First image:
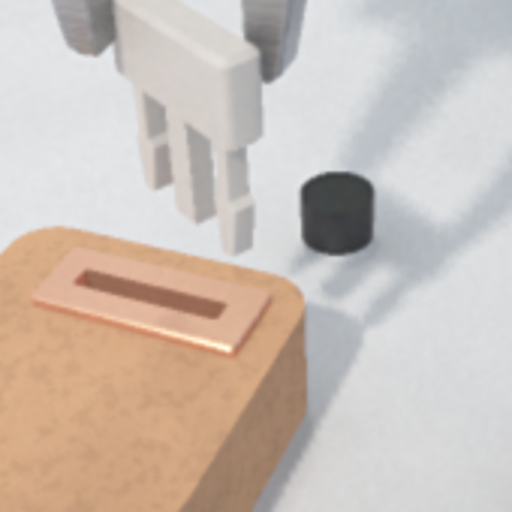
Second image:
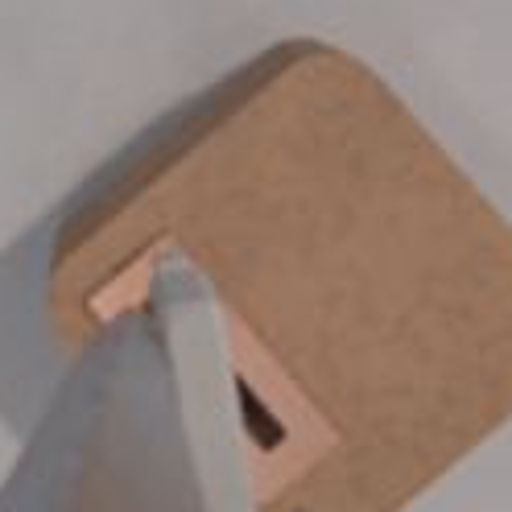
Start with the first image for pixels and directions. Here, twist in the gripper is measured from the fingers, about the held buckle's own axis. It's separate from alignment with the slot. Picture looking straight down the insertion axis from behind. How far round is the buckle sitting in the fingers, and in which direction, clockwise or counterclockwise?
31° clockwise
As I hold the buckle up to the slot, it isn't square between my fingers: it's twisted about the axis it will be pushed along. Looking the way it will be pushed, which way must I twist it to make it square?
Counterclockwise
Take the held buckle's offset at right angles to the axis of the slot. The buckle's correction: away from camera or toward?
Away from the camera.
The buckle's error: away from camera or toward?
Toward the camera.
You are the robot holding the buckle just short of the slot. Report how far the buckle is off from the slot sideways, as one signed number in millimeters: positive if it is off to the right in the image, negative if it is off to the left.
+10.2 mm
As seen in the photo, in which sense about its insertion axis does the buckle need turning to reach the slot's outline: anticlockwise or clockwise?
anticlockwise
